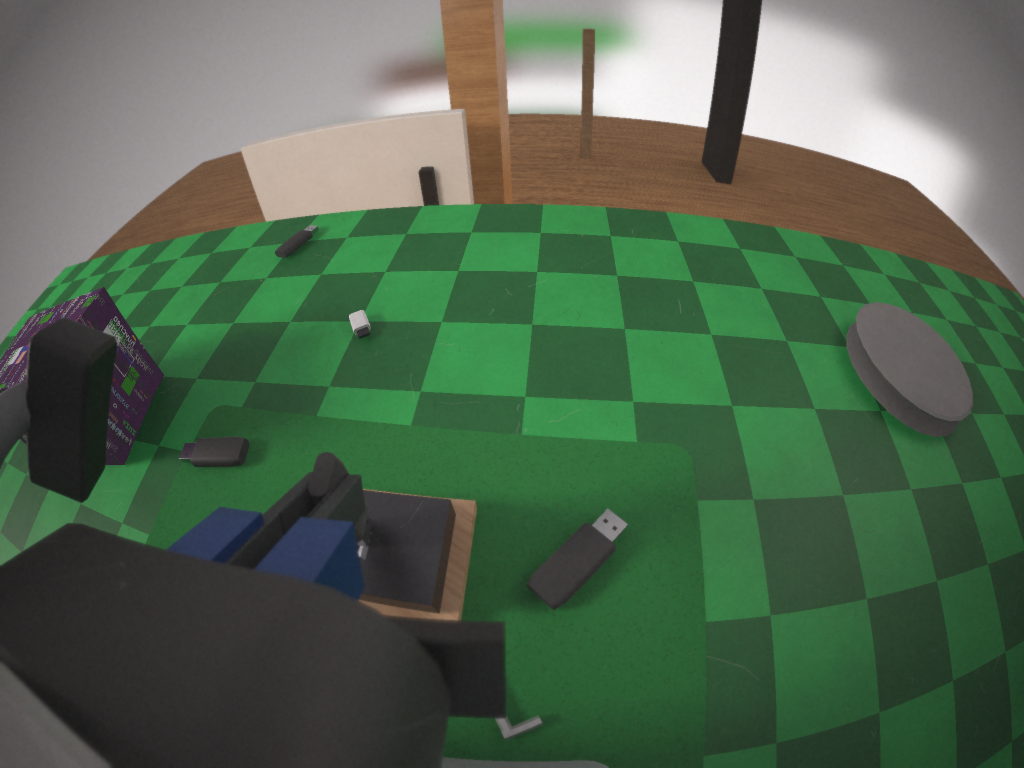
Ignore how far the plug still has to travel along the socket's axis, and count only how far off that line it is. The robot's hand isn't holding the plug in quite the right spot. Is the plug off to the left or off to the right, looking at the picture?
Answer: It's off to the right.
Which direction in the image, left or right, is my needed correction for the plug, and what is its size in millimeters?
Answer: Left, 0.7 mm
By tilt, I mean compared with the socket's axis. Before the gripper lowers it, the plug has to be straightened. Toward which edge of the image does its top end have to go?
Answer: Left
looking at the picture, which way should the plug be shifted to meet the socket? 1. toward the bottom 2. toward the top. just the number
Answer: 1
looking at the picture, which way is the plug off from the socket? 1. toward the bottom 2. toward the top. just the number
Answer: 2
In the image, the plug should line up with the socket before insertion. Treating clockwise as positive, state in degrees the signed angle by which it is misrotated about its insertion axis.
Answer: -5.3°
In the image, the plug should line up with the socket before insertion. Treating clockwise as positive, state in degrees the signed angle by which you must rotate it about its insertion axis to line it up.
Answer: +5.3°
